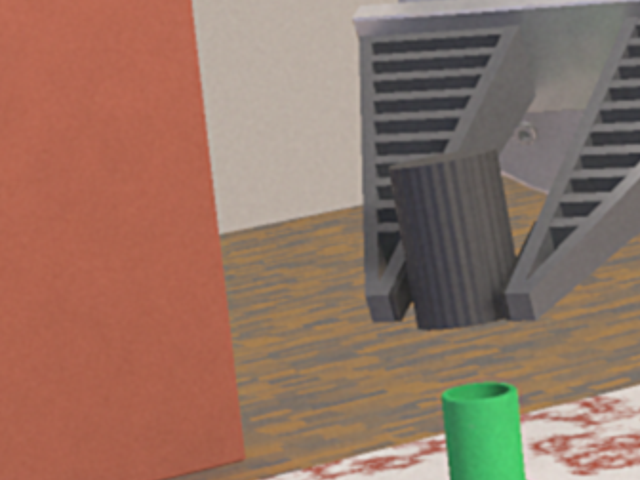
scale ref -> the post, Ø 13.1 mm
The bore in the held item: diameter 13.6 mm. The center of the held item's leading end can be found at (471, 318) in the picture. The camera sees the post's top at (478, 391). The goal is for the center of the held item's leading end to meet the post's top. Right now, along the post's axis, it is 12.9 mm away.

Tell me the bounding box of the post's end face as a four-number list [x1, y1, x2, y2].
[440, 381, 516, 401]
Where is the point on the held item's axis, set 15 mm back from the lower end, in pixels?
(455, 233)
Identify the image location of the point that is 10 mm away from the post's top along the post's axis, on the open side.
(473, 335)
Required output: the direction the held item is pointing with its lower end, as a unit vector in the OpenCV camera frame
[0.19, 0.98, 0.09]
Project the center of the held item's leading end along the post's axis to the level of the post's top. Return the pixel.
(478, 391)
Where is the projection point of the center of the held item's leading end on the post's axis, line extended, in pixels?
(471, 318)
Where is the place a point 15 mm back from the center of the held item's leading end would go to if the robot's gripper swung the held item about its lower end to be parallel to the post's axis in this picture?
(462, 233)
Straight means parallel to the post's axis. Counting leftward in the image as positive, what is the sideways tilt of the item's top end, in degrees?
4°
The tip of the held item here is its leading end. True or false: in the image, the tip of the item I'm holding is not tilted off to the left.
True
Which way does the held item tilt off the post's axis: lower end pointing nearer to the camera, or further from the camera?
nearer
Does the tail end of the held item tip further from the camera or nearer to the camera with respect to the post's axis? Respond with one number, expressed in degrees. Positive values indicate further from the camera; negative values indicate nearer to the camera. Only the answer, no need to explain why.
5
